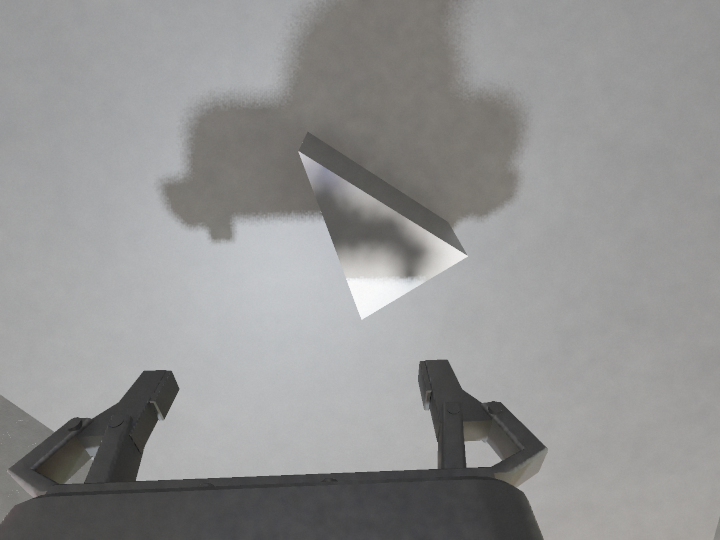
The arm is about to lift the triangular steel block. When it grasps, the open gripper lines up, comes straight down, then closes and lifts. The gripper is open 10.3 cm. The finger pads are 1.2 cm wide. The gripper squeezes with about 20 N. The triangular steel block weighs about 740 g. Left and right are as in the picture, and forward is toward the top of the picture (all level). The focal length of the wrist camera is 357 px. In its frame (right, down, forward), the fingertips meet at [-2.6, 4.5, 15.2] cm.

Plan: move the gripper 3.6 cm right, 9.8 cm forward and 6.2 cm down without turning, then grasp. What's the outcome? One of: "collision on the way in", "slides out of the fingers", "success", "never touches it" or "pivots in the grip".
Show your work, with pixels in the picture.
Open fingertips: [258, 106] and [496, 99]
Their height above the table: 1.1 cm
Way in: clear.
Between the pads: nothing. They close 0.7 cm to the side of it.
Answer: never touches it
